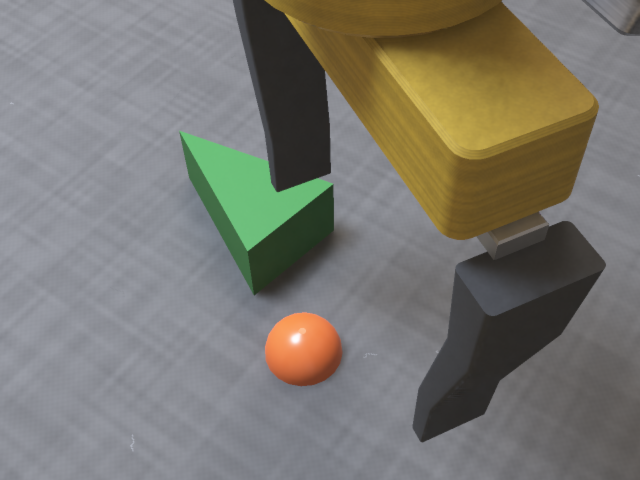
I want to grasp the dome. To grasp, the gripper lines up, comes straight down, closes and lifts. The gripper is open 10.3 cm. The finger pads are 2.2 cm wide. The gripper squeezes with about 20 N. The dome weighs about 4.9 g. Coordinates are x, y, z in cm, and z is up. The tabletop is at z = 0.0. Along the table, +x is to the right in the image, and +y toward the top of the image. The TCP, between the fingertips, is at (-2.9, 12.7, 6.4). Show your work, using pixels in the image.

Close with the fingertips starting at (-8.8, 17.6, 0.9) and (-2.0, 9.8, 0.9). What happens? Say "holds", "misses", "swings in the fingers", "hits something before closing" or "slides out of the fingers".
Open fingertips: (222, 266) and (390, 435)
Their height above the table: 0.9 cm
Way in: a finger hits the triangular block at (237, 219).
Answer: hits something before closing
